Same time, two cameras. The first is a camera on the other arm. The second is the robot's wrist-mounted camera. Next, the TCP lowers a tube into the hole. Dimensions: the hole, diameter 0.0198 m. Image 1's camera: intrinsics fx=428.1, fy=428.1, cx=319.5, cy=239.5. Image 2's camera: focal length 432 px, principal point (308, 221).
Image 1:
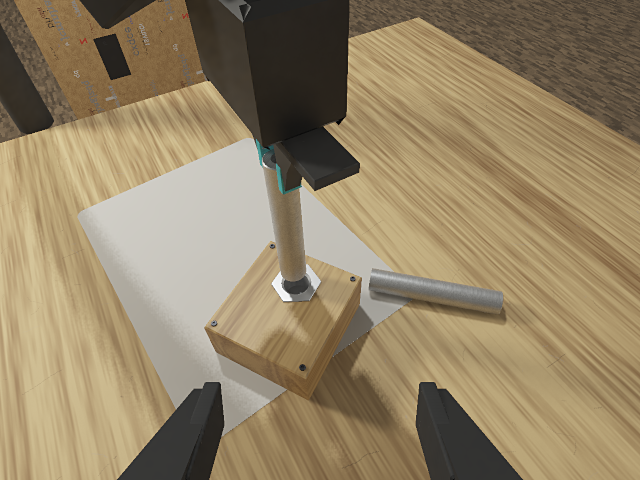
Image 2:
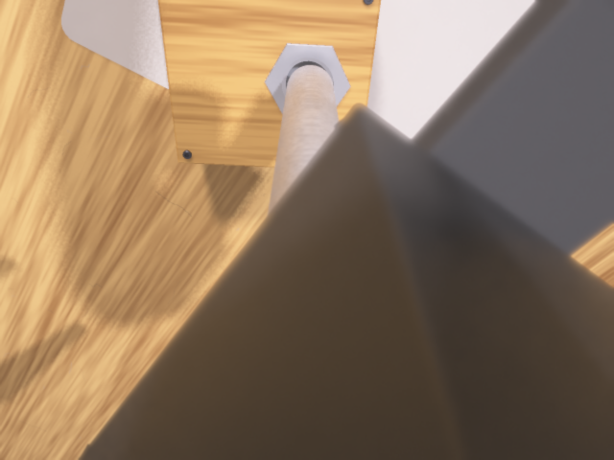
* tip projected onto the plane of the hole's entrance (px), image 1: (294, 280)
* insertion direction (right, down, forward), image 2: [0.00, -0.55, 0.84]
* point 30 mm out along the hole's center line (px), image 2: (307, 106)
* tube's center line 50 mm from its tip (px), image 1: (287, 226)
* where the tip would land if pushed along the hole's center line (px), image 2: (310, 80)
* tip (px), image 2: (310, 89)
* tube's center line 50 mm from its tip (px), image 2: (310, 134)
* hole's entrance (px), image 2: (307, 84)
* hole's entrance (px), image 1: (296, 282)
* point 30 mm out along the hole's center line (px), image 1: (293, 258)
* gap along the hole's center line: 13.0 mm
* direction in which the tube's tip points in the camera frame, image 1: [0.03, 0.64, 0.77]
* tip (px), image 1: (293, 270)
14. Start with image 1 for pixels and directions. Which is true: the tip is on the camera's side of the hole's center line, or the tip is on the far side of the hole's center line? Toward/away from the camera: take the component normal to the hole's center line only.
far side
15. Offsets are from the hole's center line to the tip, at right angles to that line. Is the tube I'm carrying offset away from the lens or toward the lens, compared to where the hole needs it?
It's offset away from the lens.
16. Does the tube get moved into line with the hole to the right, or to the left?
right
